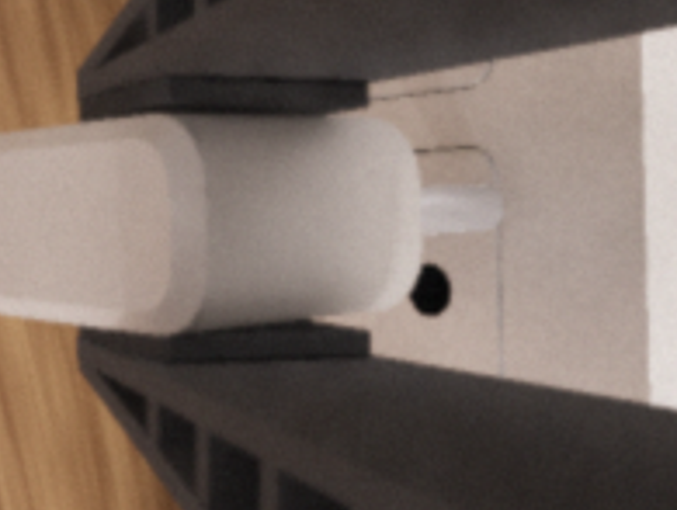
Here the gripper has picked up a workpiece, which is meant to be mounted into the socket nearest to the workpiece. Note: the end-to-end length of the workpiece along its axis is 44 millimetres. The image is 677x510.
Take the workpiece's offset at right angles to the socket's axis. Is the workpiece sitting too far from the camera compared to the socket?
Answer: No

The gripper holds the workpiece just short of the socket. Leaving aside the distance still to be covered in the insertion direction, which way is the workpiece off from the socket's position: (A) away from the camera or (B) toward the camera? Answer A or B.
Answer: B

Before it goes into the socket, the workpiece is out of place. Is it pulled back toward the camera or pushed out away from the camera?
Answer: Pulled back

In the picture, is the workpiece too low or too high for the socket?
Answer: It's too high in the picture.
